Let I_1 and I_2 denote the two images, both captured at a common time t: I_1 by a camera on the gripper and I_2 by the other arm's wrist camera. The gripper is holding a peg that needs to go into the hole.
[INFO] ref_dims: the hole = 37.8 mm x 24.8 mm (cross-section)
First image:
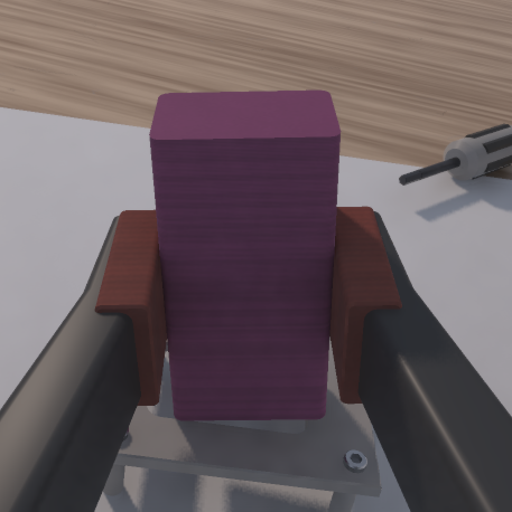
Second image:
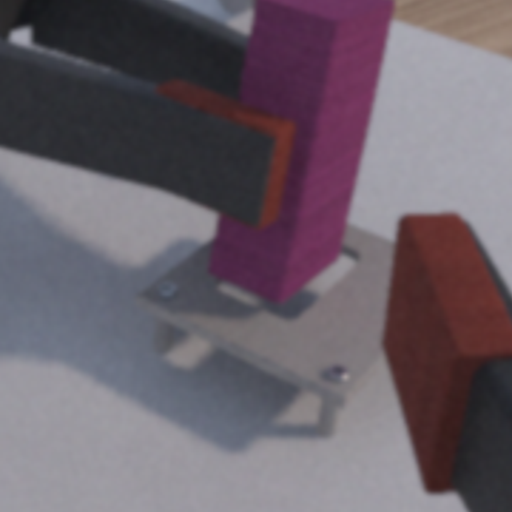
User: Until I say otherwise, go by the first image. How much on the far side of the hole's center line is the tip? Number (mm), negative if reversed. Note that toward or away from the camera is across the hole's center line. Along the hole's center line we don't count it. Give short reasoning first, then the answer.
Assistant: The first image: tip at [249, 384], hole at [229, 385]
The second image: tip at [275, 264], hole at [289, 269]
Let g be the gap along the axis, d the offset away from the first image's camera, and s the offset to the right in the first image
s ≈ 4.6 mm
In the first image it looks 0.9 mm out along the axis: 0.7 g + 0.71 d - 0.01 s = 0.9
In the second image it looks 0.6 mm out along the axis: 0.81 g - 0.32 d - 0.49 s = 0.6
Solving: g = 2.9 mm, d = -1.5 mm
So: -1.5

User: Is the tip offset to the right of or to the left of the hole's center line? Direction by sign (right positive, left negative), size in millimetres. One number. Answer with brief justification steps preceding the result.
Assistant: Tip at [249, 384], hole at [229, 385]
Gap along the axis ≈ 2.9 mm
Pushed straight in, it lands at [247, 393]
Its miss has a component of 19.3 px right
Scale that way ≈ 4.16 px/mm
Offset = 19.3 / 4.16 = 4.6 mm
So: 4.6
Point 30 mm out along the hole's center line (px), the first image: [246, 288]
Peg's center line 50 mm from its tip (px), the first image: [246, 206]
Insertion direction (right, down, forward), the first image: [-0.13, 0.86, 0.50]
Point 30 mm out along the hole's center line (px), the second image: [302, 169]
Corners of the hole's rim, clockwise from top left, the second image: [209, 284], [287, 220], [365, 254], [292, 323]
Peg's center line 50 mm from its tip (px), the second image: [312, 81]
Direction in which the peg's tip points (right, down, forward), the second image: [-0.12, 0.90, 0.41]
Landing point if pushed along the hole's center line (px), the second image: [274, 273]

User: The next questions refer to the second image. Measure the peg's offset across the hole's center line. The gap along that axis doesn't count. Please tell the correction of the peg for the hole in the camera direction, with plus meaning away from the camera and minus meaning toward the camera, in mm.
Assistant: +3.0 mm

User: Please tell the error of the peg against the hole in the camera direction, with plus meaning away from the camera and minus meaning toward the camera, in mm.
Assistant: -3.0 mm
